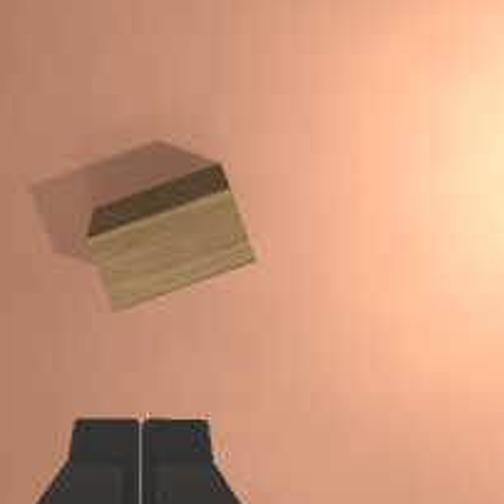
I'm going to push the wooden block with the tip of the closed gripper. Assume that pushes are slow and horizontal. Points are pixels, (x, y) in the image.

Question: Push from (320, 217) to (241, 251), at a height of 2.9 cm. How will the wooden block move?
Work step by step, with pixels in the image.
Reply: In the image, it goes mostly left.
The center of mass is at (170, 233). Projected to the push's height, it's at (171, 245).
The push's line passes below the center of mass.
Pushing left, below the center of mass, turns it clockwise.
Answer: It slides, and turns clockwise by about 15° (seen from above).
